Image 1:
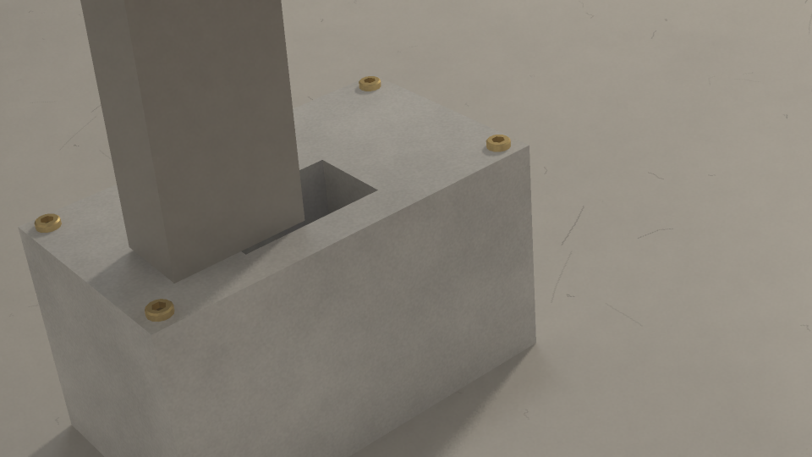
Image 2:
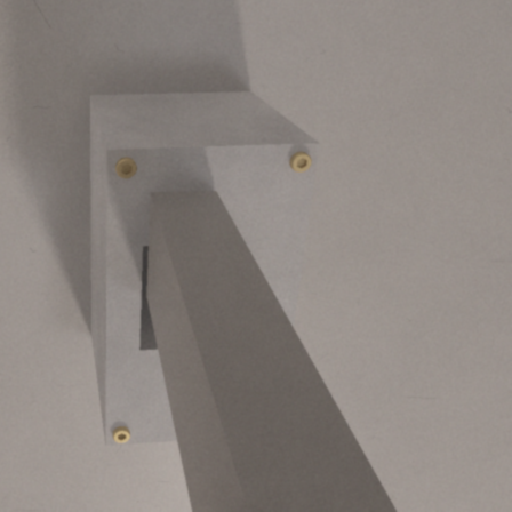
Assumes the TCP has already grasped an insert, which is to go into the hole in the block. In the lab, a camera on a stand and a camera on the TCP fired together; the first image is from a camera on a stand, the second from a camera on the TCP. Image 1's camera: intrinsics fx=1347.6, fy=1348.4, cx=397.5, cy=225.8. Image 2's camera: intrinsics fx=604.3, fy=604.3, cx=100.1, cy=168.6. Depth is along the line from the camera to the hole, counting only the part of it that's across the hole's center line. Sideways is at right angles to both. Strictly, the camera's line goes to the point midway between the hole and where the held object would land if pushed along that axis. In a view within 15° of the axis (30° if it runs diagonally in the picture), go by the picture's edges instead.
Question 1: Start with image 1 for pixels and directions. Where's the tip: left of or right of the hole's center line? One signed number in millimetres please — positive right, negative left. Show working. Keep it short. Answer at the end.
Tip at (217, 233), hole at (286, 204)
Gap along the axis ≈ 0.6 mm
Pushed straight in, it lands at (218, 235)
Its miss has a component of 72.2 px left
Scale that way ≈ 4.22 px/mm
Offset = 72.2 / 4.22 = 17.1 mm
So: -17.1
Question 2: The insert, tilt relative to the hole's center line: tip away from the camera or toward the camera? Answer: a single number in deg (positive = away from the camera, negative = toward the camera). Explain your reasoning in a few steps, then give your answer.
If it were straight, the insert would be seen about 59° from end-on
It's seen about 57° from end-on
Its back end leans 59 - 57 = 2° toward the camera, so its tip points away from the camera
So: 2
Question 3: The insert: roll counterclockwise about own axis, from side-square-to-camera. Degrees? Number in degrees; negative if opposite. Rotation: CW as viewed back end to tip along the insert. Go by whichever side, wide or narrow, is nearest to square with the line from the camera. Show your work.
Across its tip, its midline runs from (151, 264) to (280, 204)
Square to the camera, that would run from (140, 245) to (294, 222)
So it's rolled about 29° counterclockwise
So: 29
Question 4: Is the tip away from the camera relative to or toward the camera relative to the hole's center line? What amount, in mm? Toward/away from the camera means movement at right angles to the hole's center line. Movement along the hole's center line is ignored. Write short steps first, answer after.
Image 1: tip at (217, 233), hole at (286, 204)
Image 2: tip at (180, 245), hole at (176, 298)
Let g be the gap along the axis, d the offset away from image 1's camera, and s the offset to the right in image 1
s ≈ -17.1 mm
In image 1 it looks -4.5 mm out along the axis: 0.86 g + 0.5 d + 0.02 s = -4.5
In image 2 it looks 7.0 mm across the axis (right is positive): 0.65 d - 0.76 s = 7.0
Solving: g = 0.5 mm, d = -9.2 mm
So: 9.2 mm toward
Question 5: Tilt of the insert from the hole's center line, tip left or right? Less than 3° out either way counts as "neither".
neither
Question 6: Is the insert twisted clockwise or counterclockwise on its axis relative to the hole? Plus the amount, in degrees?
0°
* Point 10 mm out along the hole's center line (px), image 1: (280, 168)
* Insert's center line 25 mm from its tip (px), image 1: (203, 141)
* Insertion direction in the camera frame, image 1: [0.08, 0.85, 0.52]
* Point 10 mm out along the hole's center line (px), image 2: (182, 316)
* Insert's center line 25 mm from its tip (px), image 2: (196, 290)
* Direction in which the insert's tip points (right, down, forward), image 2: [-0.05, -0.37, 0.93]
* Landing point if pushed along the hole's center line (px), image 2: (179, 244)
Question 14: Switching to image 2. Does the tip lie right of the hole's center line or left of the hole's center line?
Right
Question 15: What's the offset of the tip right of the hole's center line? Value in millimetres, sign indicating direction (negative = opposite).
7.5
